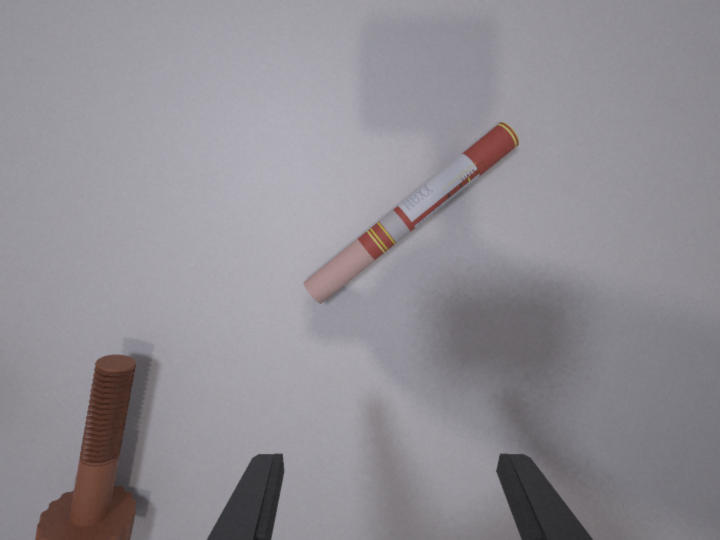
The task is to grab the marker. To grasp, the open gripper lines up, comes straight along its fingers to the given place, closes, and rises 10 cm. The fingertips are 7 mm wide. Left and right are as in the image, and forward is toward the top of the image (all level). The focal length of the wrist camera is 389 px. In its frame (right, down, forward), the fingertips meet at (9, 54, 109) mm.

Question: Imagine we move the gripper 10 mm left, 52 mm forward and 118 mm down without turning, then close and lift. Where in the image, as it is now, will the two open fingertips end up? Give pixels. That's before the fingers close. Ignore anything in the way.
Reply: (301, 241) and (408, 242)

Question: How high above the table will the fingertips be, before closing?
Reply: 11 mm

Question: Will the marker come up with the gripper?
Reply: No
